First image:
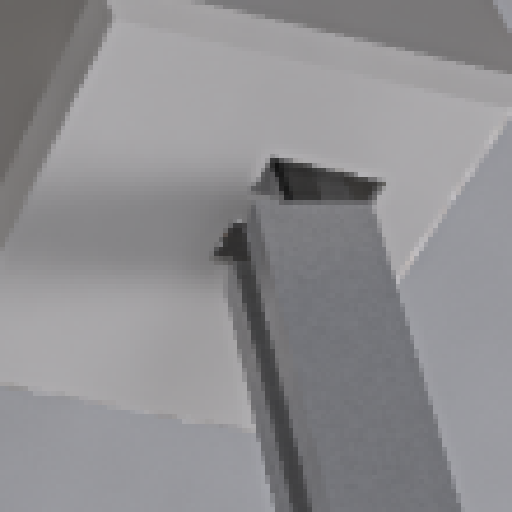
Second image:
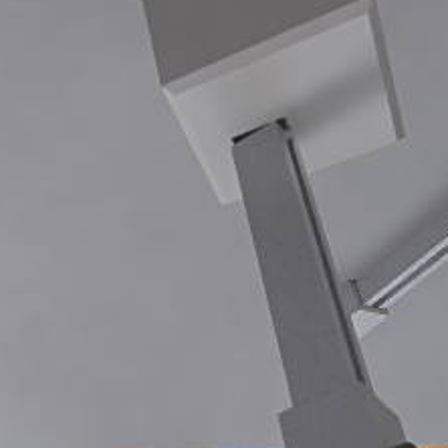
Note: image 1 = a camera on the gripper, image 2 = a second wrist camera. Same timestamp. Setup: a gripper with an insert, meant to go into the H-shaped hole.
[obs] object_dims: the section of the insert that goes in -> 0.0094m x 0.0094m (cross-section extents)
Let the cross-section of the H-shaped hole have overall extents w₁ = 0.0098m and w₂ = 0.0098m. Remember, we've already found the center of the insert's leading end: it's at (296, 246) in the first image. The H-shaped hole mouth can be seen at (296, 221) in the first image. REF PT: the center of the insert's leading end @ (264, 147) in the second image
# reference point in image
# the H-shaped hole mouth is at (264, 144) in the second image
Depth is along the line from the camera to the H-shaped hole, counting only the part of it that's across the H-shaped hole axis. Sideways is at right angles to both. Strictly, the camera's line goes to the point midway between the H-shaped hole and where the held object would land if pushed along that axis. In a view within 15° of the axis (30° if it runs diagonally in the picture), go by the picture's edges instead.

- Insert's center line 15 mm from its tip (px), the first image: (331, 380)
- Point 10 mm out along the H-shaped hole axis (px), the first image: (326, 298)
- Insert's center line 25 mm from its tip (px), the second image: (290, 242)
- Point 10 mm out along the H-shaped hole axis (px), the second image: (276, 182)
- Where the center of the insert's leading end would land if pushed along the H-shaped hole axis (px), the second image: (262, 141)
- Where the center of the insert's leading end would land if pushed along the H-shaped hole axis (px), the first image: (291, 232)

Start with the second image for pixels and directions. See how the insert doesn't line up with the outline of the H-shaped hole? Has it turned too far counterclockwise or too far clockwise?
counterclockwise

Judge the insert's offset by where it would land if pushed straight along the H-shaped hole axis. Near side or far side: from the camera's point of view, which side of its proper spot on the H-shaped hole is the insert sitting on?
Near side

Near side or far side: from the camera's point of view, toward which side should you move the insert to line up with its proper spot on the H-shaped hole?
Far side

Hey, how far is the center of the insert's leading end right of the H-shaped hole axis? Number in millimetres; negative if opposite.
-0.2

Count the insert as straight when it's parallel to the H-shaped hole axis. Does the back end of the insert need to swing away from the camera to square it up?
Yes

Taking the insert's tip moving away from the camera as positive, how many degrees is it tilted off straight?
6°

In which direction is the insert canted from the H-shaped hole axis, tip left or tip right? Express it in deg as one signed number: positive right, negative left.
1

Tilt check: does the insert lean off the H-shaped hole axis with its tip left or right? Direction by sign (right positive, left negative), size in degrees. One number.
1
